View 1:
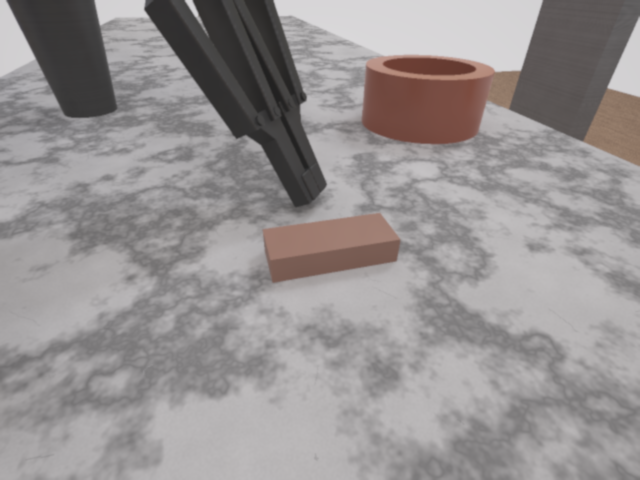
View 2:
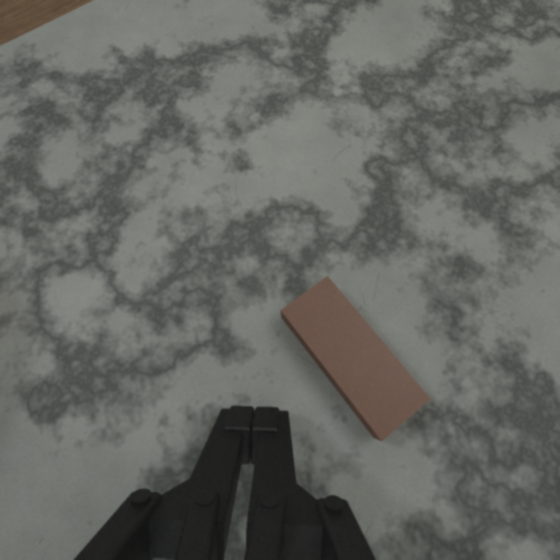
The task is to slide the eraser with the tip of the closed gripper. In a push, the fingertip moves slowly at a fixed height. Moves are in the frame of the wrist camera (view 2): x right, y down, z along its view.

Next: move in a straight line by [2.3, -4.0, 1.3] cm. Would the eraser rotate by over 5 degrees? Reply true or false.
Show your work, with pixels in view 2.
The push goes from [254, 422] to [313, 308].
In view 2, it goes mostly up.
The center of mass is at [349, 354].
The push's line passes left of the center of mass.
Pushing up, left of the center of mass, turns it clockwise.
Answer: true

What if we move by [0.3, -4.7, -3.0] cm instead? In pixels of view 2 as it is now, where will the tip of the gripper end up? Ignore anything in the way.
[256, 295]

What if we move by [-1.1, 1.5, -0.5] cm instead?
[221, 471]

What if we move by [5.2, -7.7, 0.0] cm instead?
[397, 210]

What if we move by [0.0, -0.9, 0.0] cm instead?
[255, 398]

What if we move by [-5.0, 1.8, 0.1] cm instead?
[118, 470]

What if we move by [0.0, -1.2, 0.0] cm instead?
[254, 389]
